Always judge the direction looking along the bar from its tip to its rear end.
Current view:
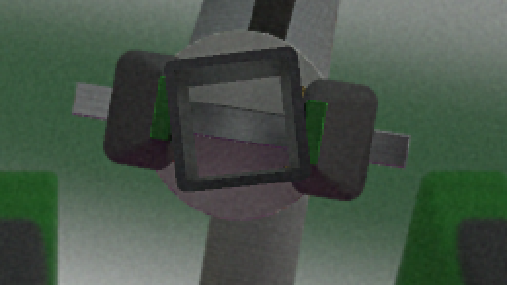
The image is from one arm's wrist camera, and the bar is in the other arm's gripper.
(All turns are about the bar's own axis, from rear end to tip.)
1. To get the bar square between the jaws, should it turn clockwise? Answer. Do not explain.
yes
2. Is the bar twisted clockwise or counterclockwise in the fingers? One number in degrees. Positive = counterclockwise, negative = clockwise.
15.7
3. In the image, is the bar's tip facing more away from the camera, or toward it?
toward
